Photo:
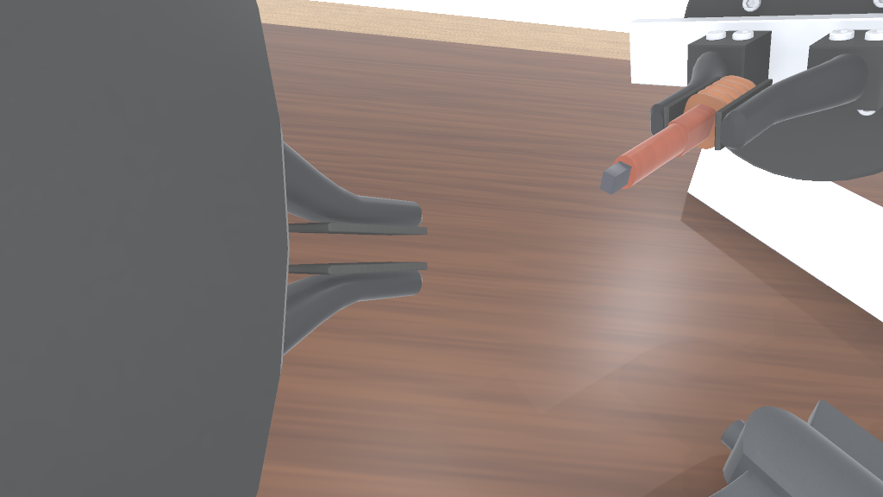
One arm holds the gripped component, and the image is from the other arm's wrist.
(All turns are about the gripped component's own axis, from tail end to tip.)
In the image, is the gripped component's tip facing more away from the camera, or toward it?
Toward

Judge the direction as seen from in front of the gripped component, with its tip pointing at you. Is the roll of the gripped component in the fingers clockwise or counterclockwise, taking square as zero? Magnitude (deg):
Clockwise, 15.6°

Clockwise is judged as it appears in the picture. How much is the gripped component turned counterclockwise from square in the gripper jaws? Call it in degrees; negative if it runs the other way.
-15.6

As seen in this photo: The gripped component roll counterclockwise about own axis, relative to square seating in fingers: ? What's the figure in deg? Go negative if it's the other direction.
-15.6

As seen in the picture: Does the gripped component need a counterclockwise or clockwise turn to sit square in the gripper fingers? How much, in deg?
Counterclockwise, 15.6°
